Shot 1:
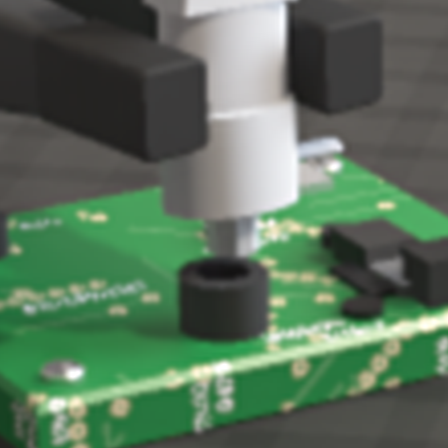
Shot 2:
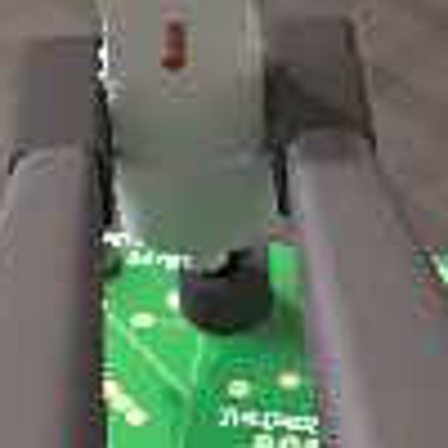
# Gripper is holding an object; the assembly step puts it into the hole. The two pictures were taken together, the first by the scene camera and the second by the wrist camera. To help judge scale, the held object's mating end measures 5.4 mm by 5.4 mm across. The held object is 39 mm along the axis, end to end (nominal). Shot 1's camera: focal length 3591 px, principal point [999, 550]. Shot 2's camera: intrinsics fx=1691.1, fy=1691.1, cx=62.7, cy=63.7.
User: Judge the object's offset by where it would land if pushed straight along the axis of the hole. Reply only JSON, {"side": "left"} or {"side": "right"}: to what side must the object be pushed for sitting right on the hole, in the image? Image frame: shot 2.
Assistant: {"side": "right"}

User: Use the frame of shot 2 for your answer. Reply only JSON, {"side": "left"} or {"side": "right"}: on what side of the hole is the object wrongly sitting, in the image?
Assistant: {"side": "left"}

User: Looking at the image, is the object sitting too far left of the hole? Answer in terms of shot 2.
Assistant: Yes

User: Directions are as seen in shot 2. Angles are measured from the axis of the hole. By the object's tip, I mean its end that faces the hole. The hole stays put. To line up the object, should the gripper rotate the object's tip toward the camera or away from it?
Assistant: Rotate the tip 3° toward the camera.
